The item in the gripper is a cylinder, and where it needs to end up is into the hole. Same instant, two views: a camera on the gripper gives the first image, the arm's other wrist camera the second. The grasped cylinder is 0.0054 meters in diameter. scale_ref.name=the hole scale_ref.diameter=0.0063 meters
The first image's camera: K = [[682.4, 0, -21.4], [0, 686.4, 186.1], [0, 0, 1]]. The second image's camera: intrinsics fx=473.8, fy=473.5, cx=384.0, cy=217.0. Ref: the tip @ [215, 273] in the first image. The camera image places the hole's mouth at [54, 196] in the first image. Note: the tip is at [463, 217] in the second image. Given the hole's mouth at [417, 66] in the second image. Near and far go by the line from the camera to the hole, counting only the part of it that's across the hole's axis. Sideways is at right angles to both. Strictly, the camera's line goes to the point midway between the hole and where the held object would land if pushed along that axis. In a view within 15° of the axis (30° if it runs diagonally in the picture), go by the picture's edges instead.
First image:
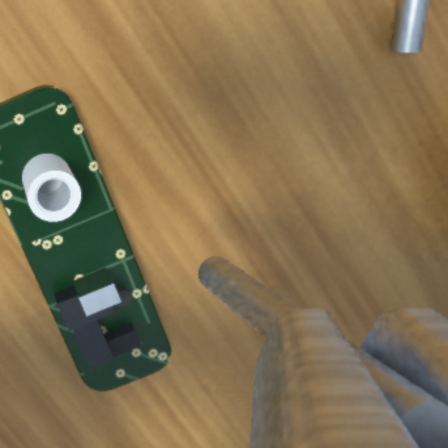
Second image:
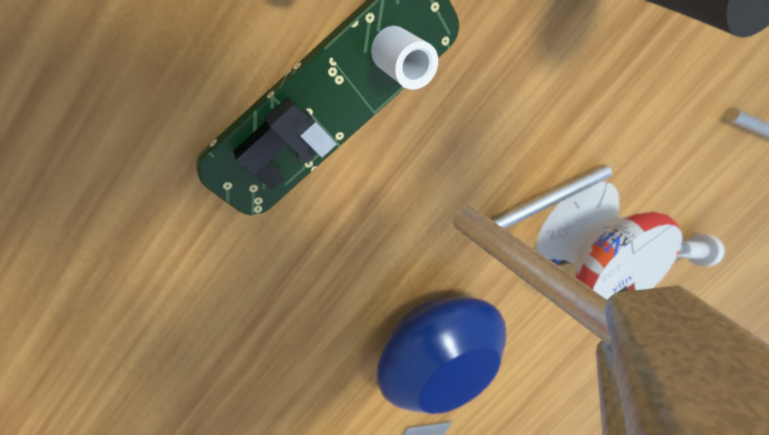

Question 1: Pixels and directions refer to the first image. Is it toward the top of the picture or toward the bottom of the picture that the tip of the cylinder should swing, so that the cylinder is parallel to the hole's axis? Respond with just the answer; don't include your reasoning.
up
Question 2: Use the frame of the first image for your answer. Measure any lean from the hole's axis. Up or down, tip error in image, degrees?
Down 9°
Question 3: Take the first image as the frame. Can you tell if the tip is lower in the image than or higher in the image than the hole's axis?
lower
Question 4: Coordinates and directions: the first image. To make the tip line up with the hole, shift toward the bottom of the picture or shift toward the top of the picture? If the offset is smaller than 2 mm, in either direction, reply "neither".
up
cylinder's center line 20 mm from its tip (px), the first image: [272, 315]
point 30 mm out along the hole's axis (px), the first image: [80, 260]
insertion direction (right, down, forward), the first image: [-0.02, -0.29, 0.96]
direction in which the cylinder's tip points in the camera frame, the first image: [-0.02, -0.14, 0.99]
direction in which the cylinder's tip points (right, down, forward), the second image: [-0.54, -0.48, 0.69]
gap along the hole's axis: 23.8 mm
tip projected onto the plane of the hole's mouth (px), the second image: [410, 162]
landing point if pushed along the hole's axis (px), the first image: [171, 220]
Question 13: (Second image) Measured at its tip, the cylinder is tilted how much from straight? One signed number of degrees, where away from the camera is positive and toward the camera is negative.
-5°
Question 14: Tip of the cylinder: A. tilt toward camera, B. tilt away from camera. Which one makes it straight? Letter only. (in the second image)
B
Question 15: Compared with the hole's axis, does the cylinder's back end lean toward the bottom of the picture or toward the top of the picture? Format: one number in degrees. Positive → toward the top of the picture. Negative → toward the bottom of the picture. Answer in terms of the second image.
7
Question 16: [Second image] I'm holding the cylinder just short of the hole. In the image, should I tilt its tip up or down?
Up
